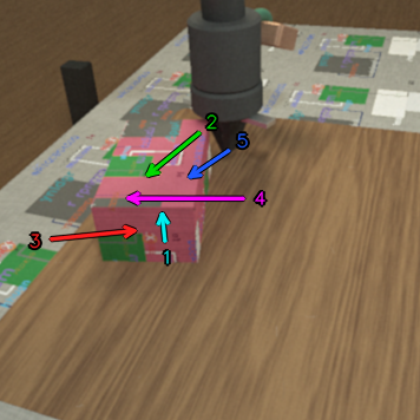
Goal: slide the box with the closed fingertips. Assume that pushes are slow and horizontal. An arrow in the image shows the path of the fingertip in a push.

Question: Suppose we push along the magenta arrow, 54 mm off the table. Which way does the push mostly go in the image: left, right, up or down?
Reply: left

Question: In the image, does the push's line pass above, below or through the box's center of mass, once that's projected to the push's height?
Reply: Below it

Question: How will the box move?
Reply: It slides, and turns clockwise by about 35° (seen from above).
